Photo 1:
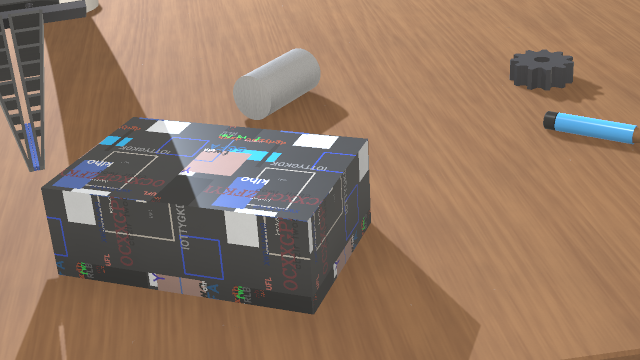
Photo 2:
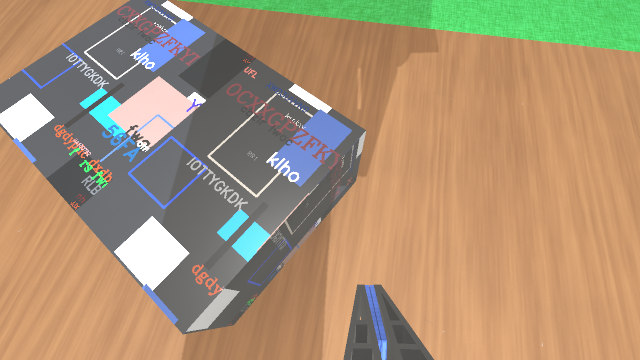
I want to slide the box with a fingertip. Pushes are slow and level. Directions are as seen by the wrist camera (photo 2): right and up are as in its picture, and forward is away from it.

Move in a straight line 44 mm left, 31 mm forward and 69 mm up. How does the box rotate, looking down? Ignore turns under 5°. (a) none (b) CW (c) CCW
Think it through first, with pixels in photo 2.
The push goes from [368, 294] to [277, 145].
In photo 2, it goes mostly up.
The center of mass is at [188, 145]. Projected to the push's height, it's at [178, 134].
The push's line passes right of the center of mass.
Pushing up, right of the center of mass, turns it counterclockwise.
Answer: c
